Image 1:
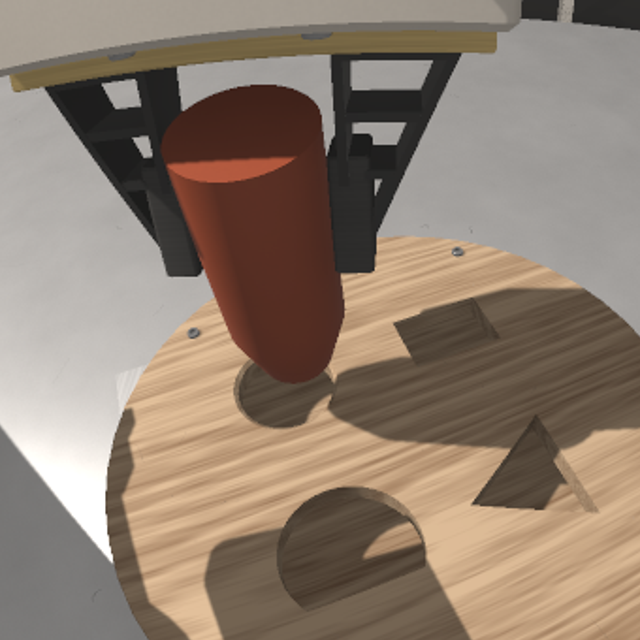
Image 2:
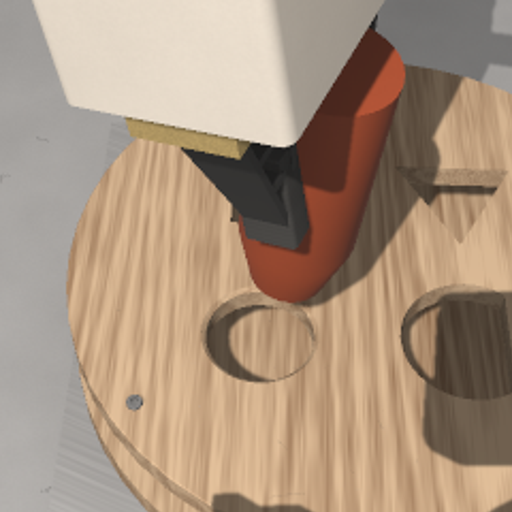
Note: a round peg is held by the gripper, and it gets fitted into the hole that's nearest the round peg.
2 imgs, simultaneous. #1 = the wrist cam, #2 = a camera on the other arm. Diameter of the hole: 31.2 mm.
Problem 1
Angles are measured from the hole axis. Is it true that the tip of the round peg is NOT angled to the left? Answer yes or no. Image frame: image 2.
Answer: no

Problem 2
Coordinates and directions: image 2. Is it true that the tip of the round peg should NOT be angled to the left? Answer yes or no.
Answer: yes

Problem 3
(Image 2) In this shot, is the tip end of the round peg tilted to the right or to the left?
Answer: It's tilted to the left.

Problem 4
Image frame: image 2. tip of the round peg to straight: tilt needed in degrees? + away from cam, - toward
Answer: -2°

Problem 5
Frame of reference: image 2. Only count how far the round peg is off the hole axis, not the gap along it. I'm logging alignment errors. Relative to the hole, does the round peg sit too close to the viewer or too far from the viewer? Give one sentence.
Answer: It sits too far from the viewer.

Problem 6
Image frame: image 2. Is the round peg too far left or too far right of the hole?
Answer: right

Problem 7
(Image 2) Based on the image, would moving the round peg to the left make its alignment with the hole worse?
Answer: No

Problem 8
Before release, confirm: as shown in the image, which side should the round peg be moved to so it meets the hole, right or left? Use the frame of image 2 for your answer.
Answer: Left
